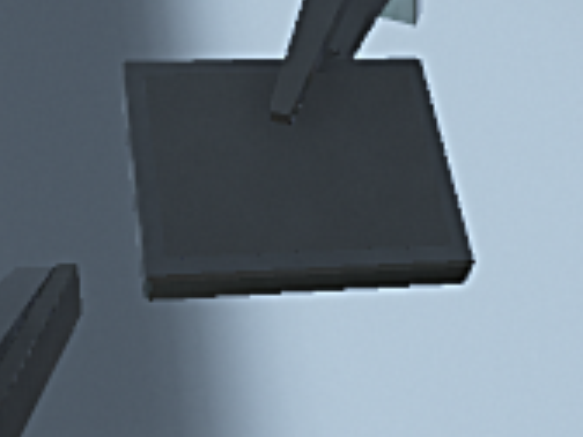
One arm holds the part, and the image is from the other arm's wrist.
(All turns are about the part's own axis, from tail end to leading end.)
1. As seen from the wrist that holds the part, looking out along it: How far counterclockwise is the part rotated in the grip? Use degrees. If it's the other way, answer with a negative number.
+12
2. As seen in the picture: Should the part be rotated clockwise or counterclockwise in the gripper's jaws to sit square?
counterclockwise
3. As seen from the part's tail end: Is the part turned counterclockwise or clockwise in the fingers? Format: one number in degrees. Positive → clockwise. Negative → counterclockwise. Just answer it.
-12
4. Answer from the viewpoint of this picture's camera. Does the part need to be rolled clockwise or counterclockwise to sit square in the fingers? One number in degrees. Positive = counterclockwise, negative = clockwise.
+12
